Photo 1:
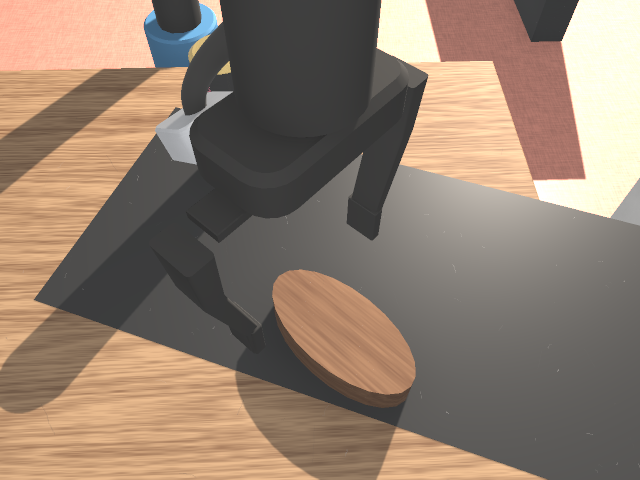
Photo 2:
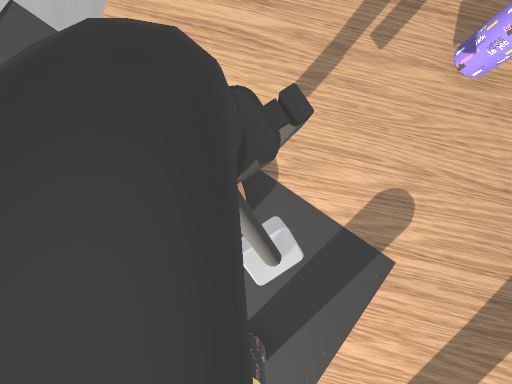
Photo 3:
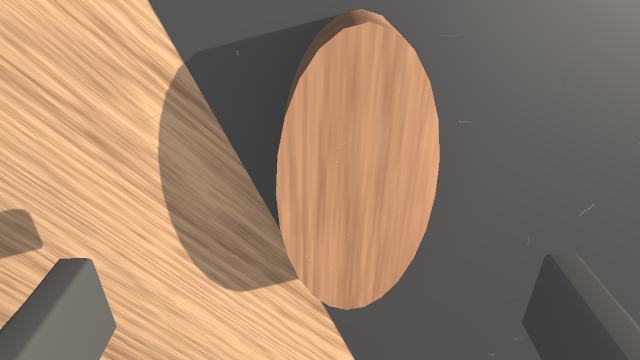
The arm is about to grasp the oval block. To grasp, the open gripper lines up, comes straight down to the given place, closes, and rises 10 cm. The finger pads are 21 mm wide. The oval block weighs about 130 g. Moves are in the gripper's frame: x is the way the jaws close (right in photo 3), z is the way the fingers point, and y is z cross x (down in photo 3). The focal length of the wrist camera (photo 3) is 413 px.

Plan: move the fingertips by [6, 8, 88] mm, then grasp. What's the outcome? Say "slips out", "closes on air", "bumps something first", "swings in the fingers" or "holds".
holds

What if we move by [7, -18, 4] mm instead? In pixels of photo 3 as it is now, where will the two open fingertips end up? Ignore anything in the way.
[122, 225] and [573, 221]

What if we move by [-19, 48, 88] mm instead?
[173, 232] and [387, 230]

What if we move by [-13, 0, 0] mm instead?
[51, 294] and [477, 290]

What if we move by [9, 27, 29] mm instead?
[190, 289] and [499, 286]
